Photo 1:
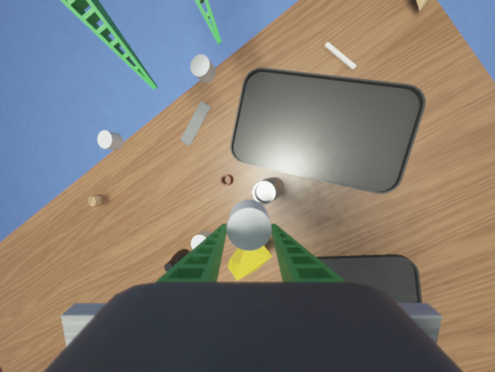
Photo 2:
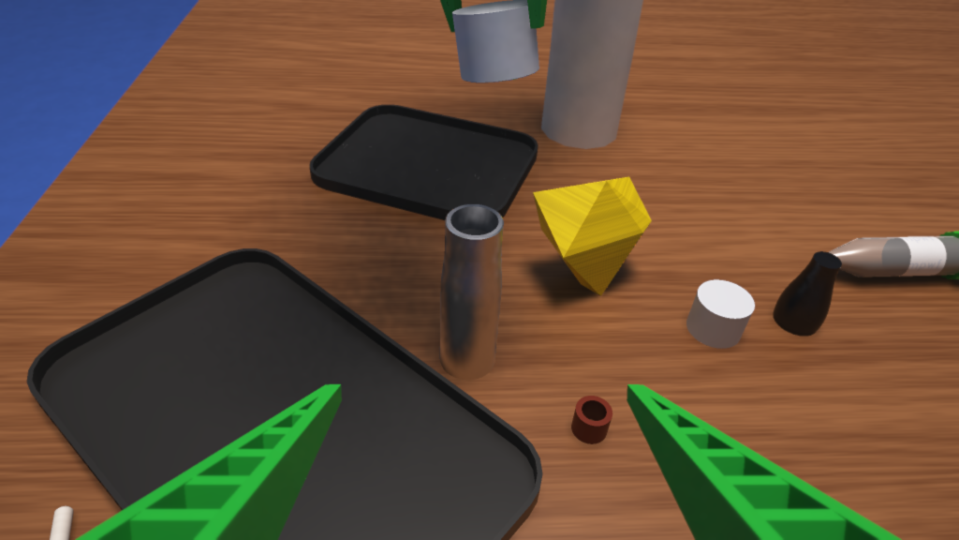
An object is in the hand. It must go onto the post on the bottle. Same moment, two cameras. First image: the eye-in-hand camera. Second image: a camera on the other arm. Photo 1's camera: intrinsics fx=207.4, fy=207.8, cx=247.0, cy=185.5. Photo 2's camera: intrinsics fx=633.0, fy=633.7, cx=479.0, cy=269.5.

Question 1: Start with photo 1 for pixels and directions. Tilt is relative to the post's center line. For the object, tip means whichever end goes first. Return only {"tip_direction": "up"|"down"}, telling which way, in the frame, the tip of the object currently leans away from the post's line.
{"tip_direction": "up"}

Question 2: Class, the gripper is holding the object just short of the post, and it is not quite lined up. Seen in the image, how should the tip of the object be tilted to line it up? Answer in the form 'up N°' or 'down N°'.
down 6°

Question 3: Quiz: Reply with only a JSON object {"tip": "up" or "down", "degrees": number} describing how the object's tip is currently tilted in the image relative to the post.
{"tip": "up", "degrees": 6}

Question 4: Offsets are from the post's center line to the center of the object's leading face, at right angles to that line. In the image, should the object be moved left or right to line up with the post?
Right

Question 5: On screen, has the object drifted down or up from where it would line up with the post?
Down

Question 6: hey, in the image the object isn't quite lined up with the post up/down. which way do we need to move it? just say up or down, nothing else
up

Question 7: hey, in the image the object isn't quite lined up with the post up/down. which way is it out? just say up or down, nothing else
down

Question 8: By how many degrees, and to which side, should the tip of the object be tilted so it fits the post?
14° to the right

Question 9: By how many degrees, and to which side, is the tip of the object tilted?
14° to the left

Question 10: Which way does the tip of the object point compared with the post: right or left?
Left
